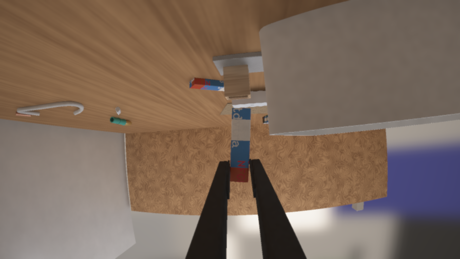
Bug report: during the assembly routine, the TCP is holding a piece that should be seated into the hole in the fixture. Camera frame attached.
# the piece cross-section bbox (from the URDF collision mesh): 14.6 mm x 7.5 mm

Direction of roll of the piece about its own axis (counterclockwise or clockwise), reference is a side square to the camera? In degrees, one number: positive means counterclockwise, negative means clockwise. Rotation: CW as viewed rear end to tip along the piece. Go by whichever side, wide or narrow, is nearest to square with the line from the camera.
5
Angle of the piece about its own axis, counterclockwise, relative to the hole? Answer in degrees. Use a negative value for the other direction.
0
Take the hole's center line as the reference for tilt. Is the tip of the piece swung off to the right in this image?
Yes.
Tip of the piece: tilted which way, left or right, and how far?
5° to the right
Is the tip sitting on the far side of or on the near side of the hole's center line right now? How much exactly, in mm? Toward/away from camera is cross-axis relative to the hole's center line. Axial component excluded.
Can't tell exactly from this view: somewhere between 8.0 mm to the near side and 8.0 mm to the far side. I'd look again from closer, or from another side.
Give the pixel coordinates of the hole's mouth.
(238, 97)
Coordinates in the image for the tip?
(241, 108)
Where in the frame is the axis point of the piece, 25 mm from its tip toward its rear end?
(240, 140)
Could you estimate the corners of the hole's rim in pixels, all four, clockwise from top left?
(227, 97), (247, 95), (248, 98), (229, 99)
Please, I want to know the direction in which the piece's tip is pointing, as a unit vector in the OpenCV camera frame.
[0.03, -1.00, 0.02]
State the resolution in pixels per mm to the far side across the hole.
0.3
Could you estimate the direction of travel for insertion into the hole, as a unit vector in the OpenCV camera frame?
[-0.06, -0.99, 0.08]
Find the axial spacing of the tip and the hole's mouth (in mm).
9.7
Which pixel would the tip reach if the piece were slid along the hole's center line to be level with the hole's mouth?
(240, 96)
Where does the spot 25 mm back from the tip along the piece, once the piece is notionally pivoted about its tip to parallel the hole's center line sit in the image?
(243, 140)
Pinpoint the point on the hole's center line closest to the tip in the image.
(239, 109)
